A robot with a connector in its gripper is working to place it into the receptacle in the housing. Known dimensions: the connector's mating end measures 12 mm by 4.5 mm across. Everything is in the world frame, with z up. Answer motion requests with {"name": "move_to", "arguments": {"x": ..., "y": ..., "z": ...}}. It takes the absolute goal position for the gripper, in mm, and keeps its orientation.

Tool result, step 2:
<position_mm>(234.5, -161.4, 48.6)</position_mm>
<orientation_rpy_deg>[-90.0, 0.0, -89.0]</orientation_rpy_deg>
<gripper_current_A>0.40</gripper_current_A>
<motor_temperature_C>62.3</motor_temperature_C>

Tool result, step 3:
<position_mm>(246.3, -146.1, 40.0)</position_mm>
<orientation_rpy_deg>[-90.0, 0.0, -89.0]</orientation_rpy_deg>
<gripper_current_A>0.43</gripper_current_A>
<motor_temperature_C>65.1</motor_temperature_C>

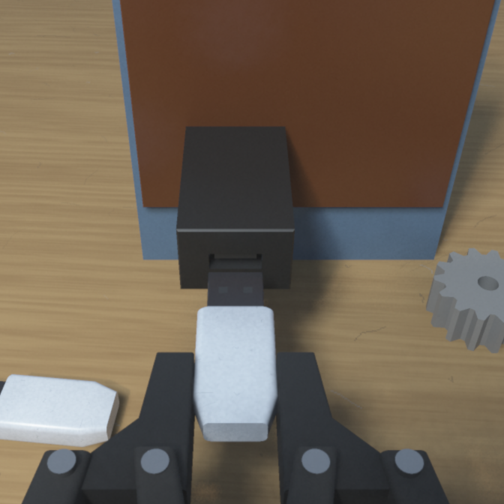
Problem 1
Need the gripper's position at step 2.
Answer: (234.5, -161.4, 48.6)
